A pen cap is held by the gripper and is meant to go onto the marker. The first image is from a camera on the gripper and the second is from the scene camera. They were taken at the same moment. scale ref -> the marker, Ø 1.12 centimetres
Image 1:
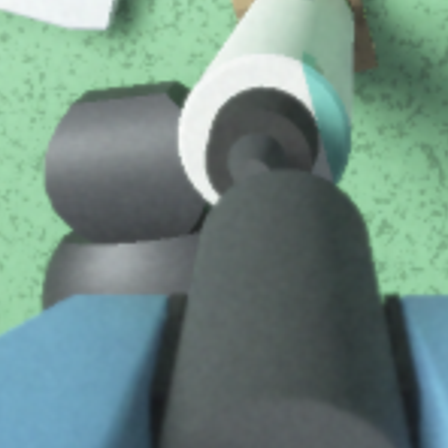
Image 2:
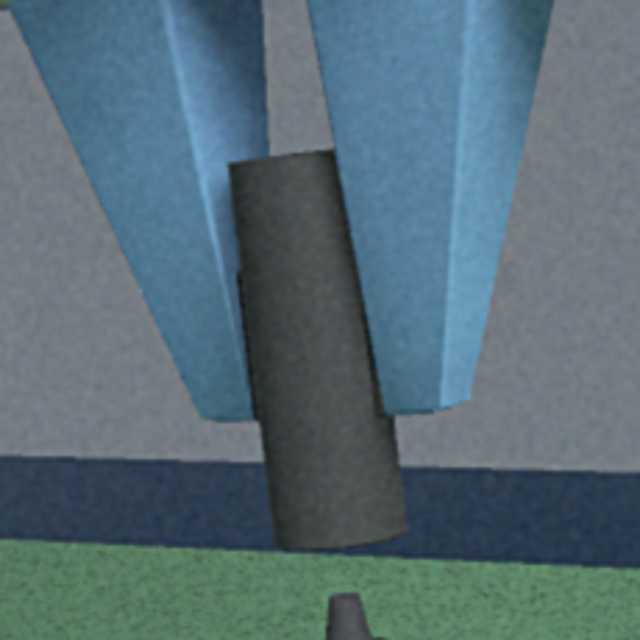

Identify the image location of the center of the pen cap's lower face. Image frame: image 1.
[285, 249]
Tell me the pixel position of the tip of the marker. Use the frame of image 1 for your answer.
[252, 177]
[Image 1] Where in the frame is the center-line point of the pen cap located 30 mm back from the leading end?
[285, 415]
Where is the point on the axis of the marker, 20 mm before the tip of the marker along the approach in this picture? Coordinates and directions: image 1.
[230, 246]
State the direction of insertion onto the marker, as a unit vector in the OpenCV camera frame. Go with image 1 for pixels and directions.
[0.06, -0.28, 0.96]
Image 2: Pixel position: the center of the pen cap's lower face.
[340, 538]
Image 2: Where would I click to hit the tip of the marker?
[344, 596]
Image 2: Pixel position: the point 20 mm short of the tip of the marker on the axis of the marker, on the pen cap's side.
[326, 414]
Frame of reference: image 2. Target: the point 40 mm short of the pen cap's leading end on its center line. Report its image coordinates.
[297, 173]
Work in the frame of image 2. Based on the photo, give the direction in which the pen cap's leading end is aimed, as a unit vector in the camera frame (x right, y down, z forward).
[0.12, 0.98, 0.17]
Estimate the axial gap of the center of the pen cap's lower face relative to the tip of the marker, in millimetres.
5 mm
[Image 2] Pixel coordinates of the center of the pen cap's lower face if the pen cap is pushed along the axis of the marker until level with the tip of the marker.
[345, 583]
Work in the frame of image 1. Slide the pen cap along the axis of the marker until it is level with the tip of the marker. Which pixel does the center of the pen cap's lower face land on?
[288, 232]
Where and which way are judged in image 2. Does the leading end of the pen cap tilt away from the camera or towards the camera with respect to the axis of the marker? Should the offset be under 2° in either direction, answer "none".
towards
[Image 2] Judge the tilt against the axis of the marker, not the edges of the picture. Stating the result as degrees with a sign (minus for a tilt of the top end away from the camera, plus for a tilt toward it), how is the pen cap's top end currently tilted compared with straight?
-4°
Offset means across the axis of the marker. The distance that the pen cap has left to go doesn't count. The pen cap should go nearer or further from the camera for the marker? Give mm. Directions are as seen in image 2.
Nearer, 6 mm.
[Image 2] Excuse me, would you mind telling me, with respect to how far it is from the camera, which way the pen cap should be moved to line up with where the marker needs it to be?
Nearer the camera
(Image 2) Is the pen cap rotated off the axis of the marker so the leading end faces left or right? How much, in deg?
right, 1°
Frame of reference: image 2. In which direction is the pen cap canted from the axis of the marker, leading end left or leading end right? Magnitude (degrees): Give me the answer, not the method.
right, 1°
